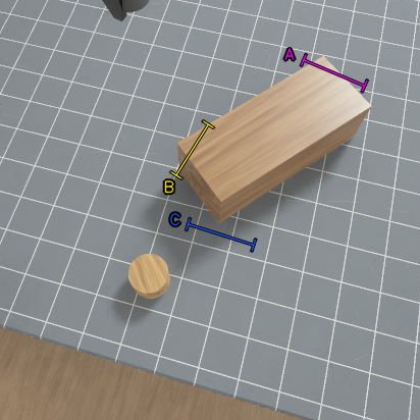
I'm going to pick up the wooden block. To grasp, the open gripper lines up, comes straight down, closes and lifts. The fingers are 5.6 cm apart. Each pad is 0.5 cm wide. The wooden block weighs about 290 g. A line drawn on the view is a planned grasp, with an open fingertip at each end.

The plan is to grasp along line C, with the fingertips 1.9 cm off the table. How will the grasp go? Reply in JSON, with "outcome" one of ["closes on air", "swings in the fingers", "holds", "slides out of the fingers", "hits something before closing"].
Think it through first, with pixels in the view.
Open fingertips: (188, 224) and (253, 245)
Way in: clear.
Between the pads: nothing. They close 1.2 cm to the side of it.
Answer: {"outcome": "closes on air"}
